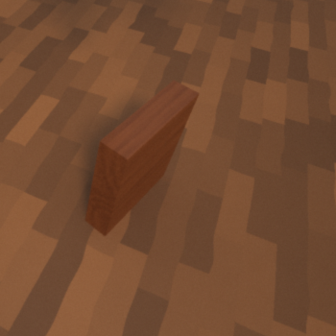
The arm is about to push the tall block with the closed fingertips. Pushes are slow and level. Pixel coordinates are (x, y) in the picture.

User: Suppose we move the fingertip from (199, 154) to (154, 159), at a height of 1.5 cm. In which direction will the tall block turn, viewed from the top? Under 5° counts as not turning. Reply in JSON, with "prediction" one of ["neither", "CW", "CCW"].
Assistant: {"prediction": "CCW"}
